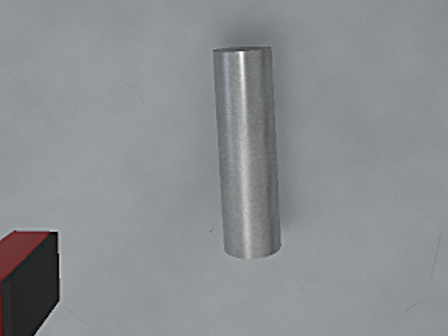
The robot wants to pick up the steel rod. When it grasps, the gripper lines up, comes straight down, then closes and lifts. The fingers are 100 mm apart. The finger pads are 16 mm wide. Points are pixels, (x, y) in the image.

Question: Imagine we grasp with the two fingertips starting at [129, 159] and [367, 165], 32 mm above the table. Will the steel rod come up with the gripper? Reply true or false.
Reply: false
